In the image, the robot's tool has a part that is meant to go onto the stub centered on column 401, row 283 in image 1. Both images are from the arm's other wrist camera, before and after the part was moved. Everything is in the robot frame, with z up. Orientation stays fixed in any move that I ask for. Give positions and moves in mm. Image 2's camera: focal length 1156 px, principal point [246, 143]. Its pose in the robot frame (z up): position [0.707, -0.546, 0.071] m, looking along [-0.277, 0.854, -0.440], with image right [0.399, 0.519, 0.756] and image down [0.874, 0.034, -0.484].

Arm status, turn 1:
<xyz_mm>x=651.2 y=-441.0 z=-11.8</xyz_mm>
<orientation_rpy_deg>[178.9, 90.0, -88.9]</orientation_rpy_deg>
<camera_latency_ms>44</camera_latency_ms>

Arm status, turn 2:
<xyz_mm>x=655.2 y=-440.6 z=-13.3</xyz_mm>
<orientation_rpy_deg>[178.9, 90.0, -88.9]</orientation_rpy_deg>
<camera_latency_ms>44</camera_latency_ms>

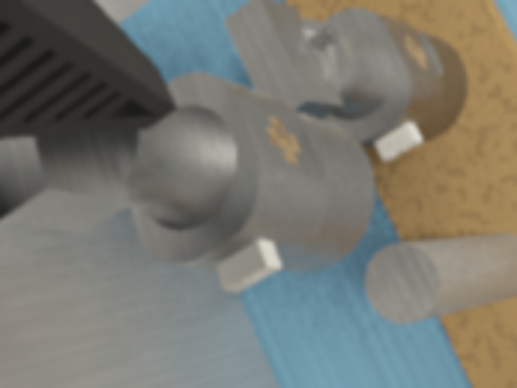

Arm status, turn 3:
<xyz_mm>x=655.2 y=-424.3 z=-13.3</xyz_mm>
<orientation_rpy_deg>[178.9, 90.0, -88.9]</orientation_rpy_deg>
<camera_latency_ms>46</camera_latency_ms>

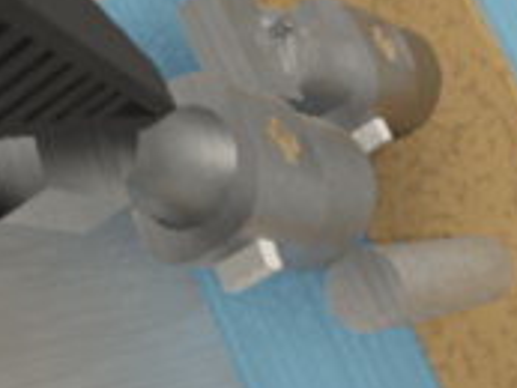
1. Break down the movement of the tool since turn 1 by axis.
x=4.0 y=16.7 z=-1.5
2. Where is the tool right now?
x=655.2 y=-424.3 z=-13.3
